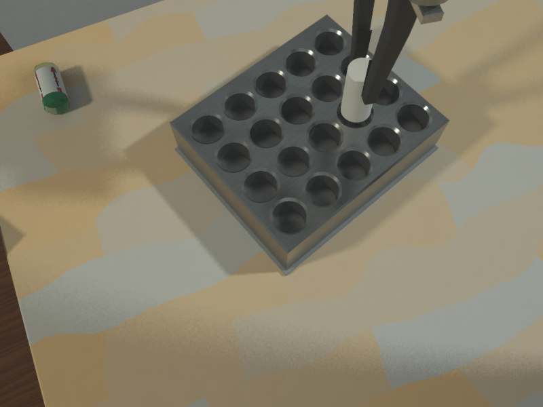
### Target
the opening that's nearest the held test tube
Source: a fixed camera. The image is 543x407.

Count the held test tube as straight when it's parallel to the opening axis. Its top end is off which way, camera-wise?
Away from the camera.
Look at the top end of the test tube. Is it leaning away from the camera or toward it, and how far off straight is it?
Away from the camera, 2 degrees
